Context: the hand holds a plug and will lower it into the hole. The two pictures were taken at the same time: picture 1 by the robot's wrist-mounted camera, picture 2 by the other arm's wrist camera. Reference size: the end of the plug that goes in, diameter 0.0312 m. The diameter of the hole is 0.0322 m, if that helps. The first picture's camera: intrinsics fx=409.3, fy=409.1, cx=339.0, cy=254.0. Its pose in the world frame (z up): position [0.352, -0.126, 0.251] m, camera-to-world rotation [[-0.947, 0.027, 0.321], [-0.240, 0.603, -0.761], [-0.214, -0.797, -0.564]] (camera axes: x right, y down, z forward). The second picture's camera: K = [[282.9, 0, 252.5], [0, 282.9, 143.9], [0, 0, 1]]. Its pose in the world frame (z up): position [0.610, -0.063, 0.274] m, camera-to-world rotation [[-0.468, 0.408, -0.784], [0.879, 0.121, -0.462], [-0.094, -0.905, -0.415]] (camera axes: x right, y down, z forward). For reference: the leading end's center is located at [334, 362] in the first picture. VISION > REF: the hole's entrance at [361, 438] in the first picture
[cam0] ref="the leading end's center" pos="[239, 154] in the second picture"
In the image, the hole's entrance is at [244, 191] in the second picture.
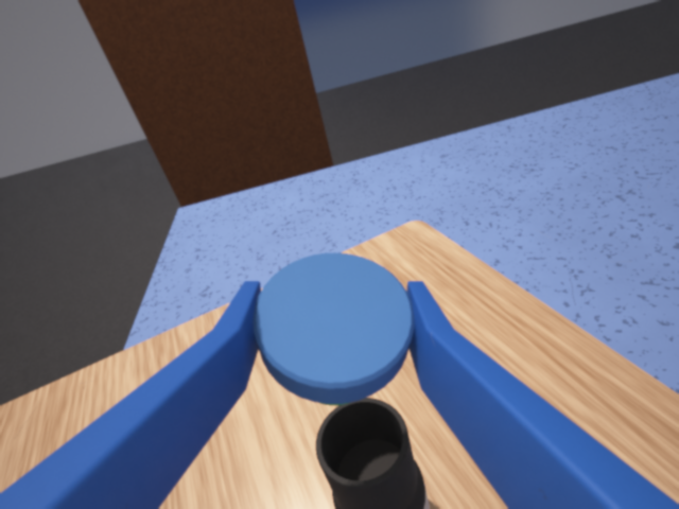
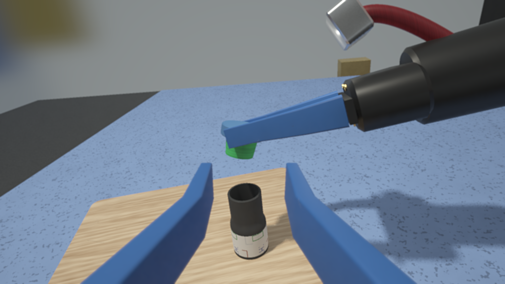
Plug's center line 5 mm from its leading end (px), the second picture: [240, 149]
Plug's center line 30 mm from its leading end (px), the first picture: [333, 310]
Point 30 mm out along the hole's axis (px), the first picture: [345, 391]

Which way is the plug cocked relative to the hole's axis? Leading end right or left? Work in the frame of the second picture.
Left

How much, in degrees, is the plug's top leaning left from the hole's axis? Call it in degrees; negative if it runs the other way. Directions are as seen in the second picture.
-16
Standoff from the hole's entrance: 45.3 mm
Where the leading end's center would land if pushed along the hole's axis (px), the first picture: [359, 438]
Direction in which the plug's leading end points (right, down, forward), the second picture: [-0.17, 0.95, 0.26]

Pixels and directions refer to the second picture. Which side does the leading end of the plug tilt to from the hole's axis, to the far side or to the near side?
Near side

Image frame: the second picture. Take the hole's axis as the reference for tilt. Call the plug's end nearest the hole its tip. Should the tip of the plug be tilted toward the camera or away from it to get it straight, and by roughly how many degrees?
Away from the camera, 8°
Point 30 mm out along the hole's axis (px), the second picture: [241, 167]
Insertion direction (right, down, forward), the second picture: [0.09, 0.91, 0.41]

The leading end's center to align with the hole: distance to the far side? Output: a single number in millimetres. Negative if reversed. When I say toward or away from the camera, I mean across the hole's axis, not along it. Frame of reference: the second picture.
0.4
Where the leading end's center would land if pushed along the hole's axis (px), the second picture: [244, 192]
